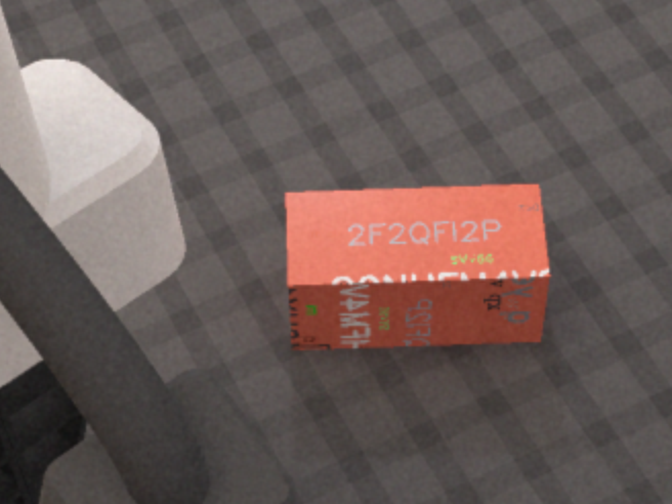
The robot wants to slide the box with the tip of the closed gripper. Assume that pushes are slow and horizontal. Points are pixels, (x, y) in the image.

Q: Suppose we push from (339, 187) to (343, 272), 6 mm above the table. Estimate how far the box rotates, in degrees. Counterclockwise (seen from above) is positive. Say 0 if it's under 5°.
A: 26
